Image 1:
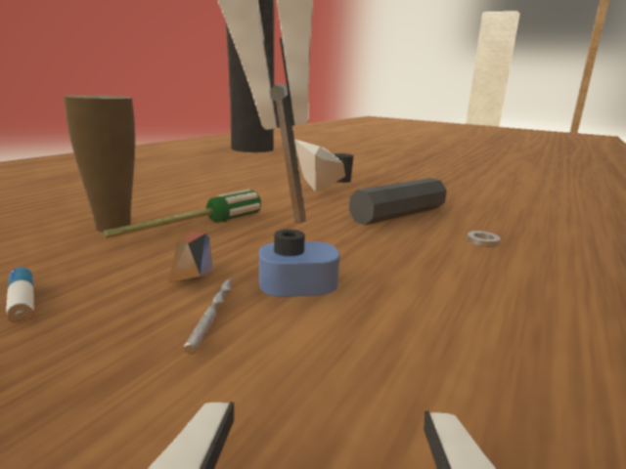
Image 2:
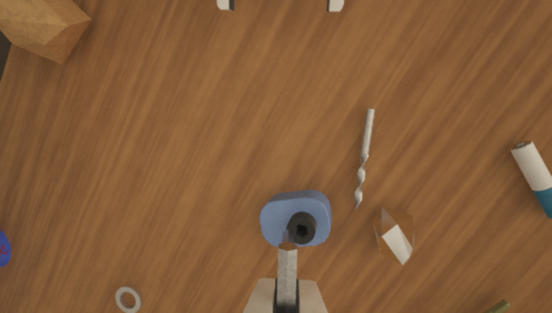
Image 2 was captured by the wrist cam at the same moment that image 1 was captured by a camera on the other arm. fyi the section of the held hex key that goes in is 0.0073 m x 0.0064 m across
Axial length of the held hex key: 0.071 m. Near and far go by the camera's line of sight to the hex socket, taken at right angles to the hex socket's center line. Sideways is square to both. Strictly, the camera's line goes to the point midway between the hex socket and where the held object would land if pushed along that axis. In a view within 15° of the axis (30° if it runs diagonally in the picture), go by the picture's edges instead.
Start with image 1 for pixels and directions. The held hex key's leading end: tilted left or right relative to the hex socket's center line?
Right
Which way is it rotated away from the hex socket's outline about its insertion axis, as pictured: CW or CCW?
CW
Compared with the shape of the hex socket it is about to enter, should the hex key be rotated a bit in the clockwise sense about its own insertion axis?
No
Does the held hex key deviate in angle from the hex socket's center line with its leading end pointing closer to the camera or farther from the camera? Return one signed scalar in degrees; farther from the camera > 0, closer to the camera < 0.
0.9
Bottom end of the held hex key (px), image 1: (300, 221)
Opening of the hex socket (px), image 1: (289, 233)
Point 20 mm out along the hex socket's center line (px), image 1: (290, 198)
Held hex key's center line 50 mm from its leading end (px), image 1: (286, 127)
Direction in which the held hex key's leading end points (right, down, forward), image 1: [0.13, 0.93, 0.35]
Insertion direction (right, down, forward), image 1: [-0.04, 0.94, 0.33]
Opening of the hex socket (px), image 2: (300, 231)
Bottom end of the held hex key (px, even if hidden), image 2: (288, 235)
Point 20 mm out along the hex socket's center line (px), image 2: (294, 245)
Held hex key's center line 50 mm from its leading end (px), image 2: (286, 283)
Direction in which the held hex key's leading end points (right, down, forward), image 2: [0.05, -0.14, 0.99]
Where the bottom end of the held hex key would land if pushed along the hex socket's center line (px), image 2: (290, 230)
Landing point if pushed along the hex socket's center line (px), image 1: (300, 234)
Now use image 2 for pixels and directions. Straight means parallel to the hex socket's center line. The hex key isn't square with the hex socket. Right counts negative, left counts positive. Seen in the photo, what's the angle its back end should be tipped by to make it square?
9.1°
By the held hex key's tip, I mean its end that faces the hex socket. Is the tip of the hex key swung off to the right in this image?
No.
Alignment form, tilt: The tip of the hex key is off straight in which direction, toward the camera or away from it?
The tip is off straight by 4.6° away from the camera.
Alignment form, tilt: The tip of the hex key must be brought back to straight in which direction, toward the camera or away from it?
The tip must be brought back 4.6° toward the camera.
